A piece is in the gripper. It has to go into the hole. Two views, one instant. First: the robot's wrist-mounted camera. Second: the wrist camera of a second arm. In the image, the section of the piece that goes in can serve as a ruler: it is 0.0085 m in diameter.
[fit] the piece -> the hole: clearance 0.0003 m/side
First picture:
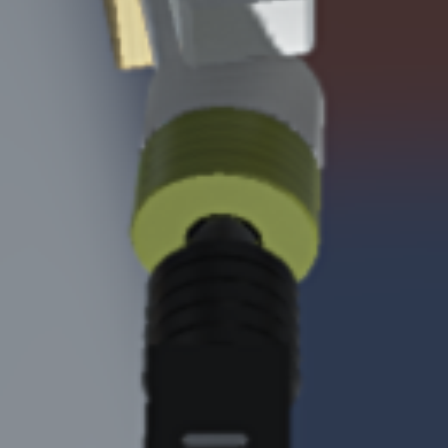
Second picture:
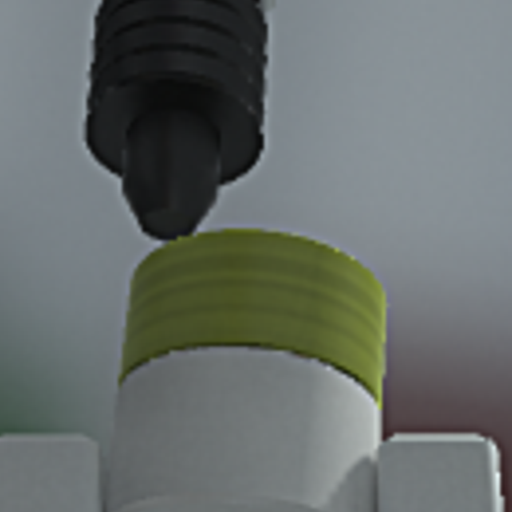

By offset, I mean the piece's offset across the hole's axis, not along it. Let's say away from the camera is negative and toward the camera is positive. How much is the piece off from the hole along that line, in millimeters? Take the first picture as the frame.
+8.6 mm

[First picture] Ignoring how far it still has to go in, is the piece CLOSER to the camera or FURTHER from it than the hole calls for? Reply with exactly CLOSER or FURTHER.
CLOSER

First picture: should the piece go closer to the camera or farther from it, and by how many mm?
farther from the camera, 8.6 mm

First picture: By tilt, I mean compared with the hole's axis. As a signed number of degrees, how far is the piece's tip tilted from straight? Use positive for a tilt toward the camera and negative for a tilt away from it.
-3°

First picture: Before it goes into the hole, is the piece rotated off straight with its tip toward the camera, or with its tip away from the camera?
It's rotated with its tip away from the camera.

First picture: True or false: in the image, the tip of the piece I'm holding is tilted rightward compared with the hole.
False

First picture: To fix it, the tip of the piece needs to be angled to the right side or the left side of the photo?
It needs to be angled to the right side.
